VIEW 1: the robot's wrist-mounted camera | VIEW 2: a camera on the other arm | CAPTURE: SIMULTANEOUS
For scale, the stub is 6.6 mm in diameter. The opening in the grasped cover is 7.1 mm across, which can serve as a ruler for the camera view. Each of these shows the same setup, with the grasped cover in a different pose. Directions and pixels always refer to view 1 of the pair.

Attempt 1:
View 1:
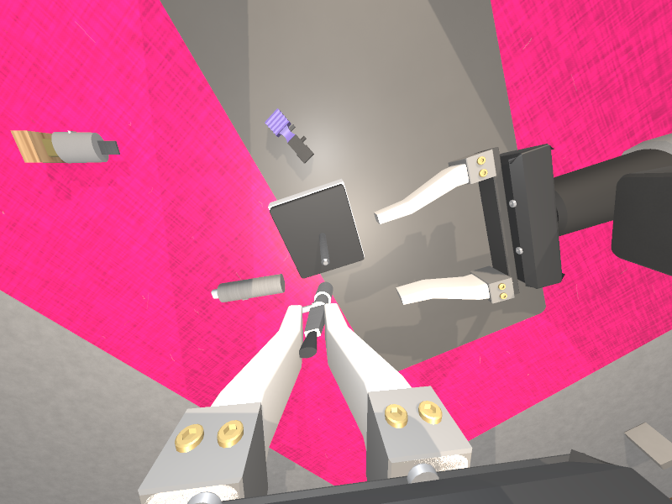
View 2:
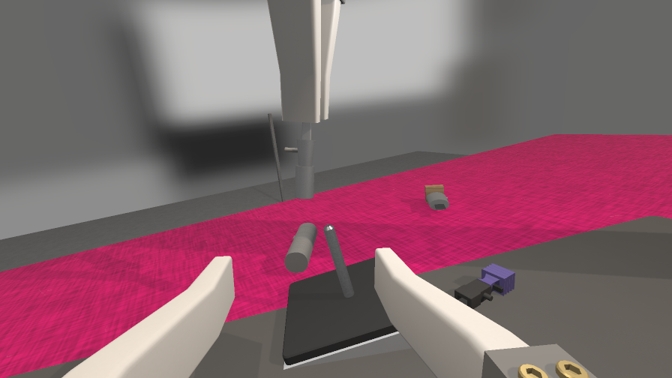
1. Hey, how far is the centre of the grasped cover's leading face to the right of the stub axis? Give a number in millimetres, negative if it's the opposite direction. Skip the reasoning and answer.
-2.2
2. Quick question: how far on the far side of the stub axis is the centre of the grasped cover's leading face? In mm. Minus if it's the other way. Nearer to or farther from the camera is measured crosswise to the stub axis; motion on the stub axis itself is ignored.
9.2
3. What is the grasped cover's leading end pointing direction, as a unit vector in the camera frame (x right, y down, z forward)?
[0.07, -0.22, 0.97]

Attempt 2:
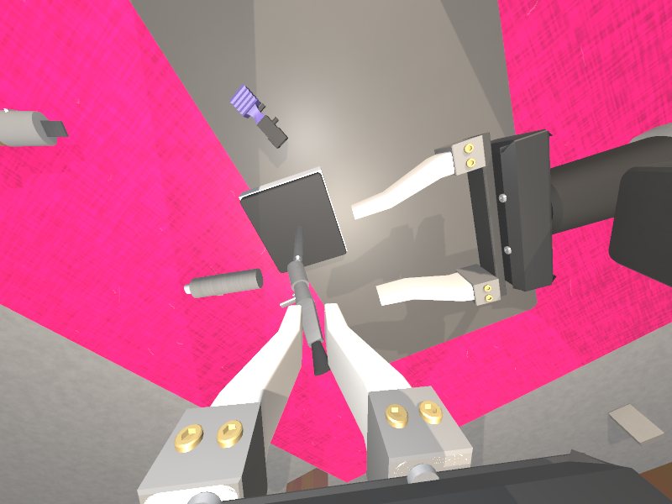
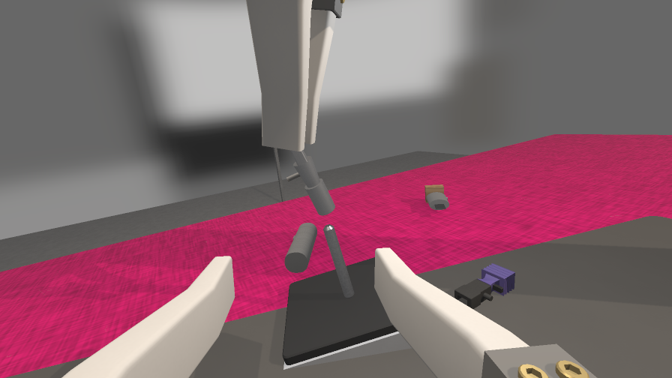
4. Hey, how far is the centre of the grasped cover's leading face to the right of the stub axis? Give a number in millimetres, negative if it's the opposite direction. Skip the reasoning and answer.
-1.4
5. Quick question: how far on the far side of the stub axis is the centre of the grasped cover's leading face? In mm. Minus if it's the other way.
-1.8
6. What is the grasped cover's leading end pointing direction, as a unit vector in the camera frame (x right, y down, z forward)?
[-0.31, -0.60, 0.74]

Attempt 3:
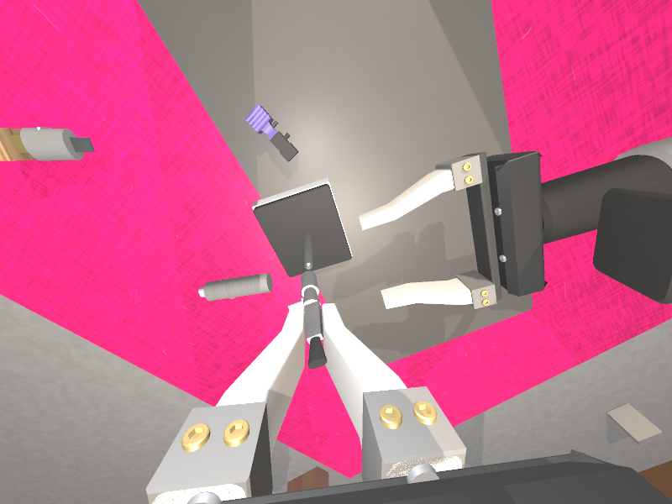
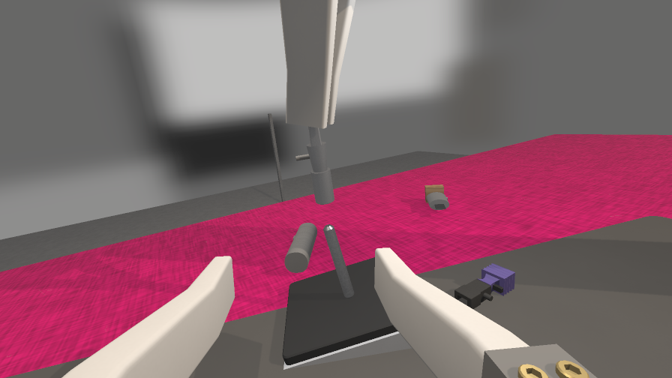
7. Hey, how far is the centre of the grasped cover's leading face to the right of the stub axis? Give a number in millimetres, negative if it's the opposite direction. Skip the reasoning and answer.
0.0
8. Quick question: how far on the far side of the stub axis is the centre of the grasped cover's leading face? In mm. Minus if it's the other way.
-3.1
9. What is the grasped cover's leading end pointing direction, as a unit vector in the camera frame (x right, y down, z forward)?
[-0.16, -0.41, 0.90]
